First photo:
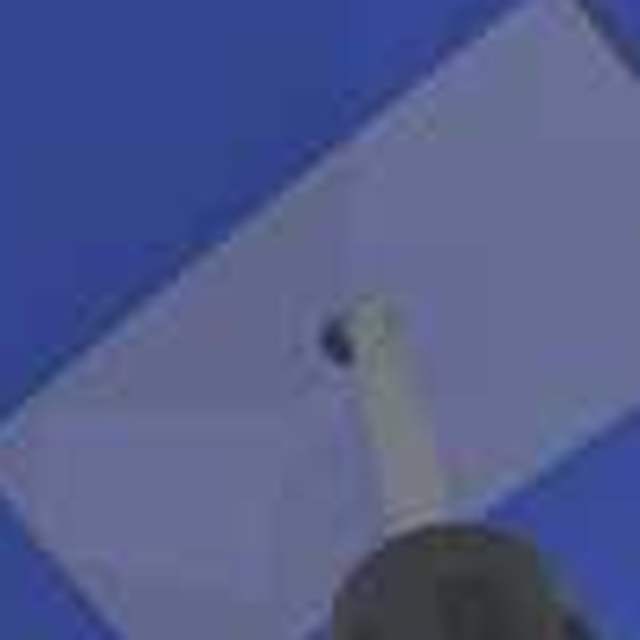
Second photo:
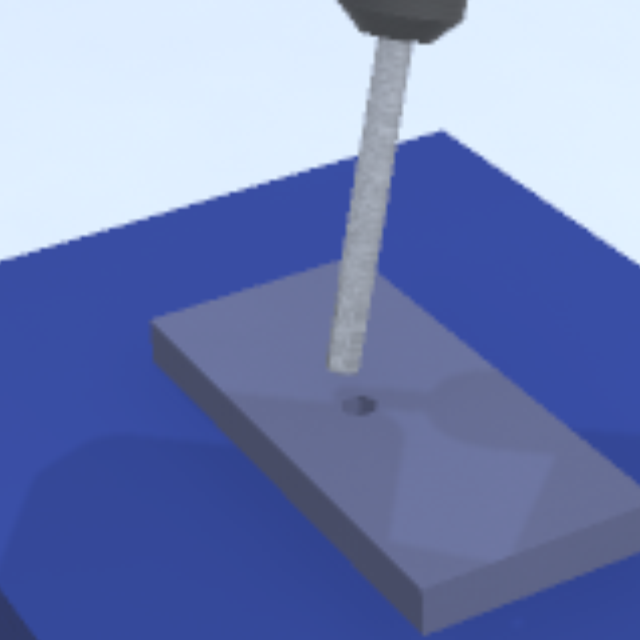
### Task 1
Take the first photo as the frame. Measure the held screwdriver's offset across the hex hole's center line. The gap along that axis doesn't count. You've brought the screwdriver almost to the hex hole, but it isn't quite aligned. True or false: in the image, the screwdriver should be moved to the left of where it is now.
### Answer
True
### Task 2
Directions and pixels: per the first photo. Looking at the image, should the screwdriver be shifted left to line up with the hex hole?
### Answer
Yes
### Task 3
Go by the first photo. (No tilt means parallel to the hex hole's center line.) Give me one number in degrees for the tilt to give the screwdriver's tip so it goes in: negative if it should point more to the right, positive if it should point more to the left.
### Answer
-19°
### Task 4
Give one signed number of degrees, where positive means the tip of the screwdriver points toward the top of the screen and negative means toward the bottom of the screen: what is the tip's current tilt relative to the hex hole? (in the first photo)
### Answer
8
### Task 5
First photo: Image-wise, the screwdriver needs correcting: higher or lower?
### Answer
Lower
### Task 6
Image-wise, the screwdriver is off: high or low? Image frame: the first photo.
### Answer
High
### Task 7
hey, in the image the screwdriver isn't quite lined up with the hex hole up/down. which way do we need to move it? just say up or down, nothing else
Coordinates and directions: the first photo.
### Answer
down
